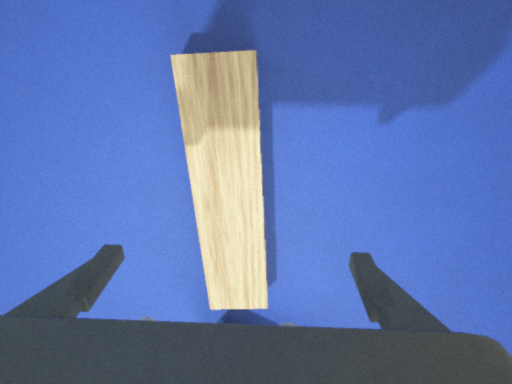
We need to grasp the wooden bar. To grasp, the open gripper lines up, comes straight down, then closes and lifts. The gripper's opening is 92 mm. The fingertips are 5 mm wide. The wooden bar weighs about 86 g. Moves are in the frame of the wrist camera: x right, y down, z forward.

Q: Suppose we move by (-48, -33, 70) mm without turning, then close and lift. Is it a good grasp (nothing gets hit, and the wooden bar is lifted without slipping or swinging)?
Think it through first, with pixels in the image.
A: Open fingertips: (97, 178) and (240, 182)
Their height above the table: 6 mm
Way in: a finger hits the wooden bar at (240, 186).
Answer: No

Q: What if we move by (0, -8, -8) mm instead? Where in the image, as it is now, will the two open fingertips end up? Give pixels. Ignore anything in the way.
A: (115, 234) and (355, 242)

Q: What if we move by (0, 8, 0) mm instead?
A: (124, 270) and (349, 278)

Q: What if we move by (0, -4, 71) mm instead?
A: (172, 223) and (314, 227)
